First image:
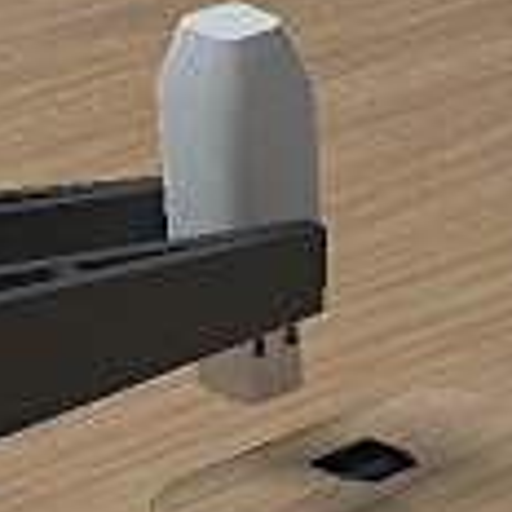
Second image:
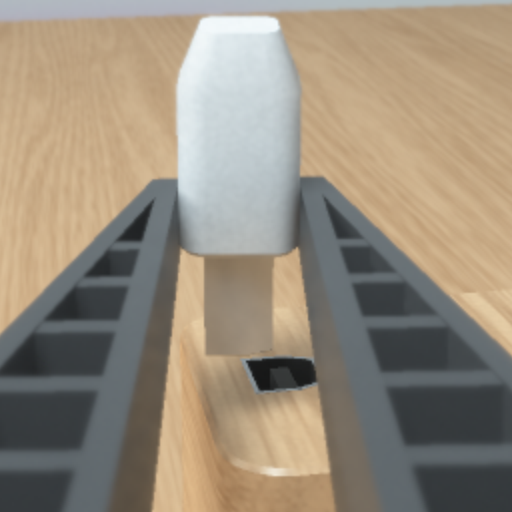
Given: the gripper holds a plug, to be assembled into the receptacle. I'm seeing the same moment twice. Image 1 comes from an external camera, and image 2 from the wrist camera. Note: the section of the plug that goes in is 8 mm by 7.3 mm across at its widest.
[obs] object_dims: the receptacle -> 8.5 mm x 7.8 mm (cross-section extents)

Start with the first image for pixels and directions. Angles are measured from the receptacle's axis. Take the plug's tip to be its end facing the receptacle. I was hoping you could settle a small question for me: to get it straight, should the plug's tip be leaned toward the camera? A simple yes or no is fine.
Yes
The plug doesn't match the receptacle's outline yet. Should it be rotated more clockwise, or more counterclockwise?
It should be rotated more counterclockwise.
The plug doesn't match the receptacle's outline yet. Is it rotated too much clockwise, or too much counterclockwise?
It's rotated too much clockwise.
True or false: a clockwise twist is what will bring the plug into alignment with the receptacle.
False
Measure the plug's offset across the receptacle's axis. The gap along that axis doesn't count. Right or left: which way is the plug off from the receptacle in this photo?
It's off to the left.
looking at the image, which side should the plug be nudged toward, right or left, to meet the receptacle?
right
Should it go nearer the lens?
No
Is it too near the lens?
Yes
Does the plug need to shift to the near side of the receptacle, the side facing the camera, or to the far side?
far
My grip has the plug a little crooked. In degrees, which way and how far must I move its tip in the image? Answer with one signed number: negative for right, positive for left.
3°
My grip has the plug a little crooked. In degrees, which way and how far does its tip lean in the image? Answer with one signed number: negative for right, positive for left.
-3°
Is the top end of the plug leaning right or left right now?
Left
